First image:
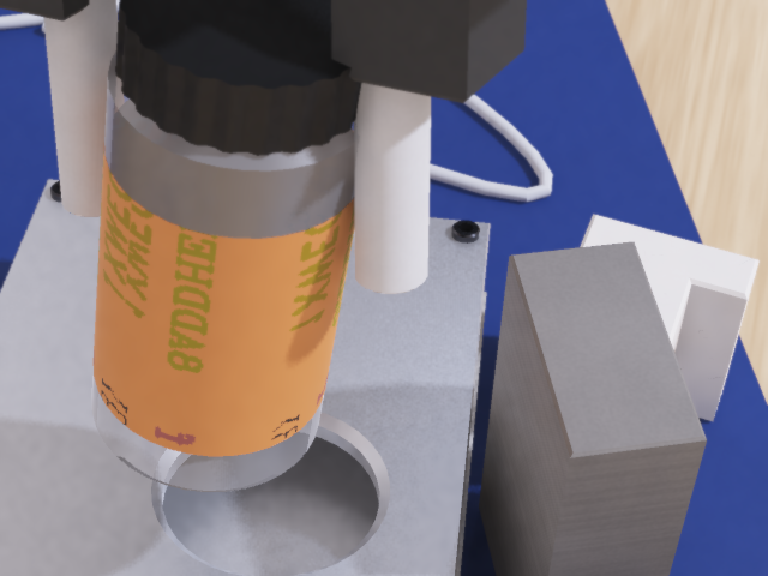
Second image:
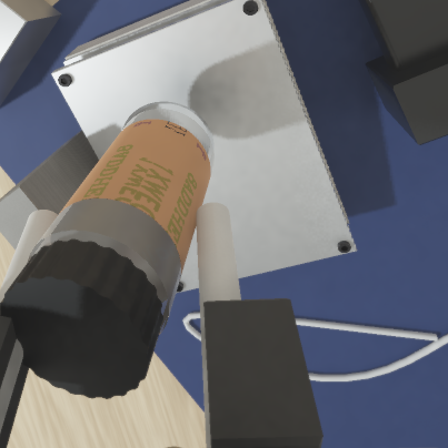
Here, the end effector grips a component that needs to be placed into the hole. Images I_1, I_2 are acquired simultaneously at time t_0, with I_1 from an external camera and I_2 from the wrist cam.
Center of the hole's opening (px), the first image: (271, 486)
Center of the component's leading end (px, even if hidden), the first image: (205, 411)
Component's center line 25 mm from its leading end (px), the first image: (217, 312)
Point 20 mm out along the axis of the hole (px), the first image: (271, 412)
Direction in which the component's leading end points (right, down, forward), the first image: [-0.15, 0.72, 0.68]
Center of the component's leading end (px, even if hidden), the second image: (167, 150)
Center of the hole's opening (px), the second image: (167, 144)
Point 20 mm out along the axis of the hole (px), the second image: (160, 166)
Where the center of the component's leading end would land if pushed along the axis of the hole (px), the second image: (176, 118)
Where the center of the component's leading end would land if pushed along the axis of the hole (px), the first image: (208, 523)
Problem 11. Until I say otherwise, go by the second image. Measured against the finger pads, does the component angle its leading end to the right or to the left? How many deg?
Right, 13°
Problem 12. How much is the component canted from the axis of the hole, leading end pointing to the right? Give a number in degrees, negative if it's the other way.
6
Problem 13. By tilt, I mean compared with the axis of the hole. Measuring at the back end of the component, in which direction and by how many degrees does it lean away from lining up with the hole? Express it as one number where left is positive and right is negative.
+6°
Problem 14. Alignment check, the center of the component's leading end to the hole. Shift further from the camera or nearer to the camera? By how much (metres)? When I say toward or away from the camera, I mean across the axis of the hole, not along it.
Further, 0.0153 m
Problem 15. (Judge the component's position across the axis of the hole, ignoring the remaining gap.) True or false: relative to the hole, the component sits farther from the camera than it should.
False
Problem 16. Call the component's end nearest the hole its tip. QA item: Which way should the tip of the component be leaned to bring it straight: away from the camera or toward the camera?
The tip should be leaned 2° away from the camera.
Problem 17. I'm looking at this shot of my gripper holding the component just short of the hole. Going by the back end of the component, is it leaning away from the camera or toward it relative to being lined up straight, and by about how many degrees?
Away from the camera, 2°
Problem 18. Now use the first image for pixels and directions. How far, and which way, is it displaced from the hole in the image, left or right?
12.1 mm left
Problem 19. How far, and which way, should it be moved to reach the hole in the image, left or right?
12.1 mm right
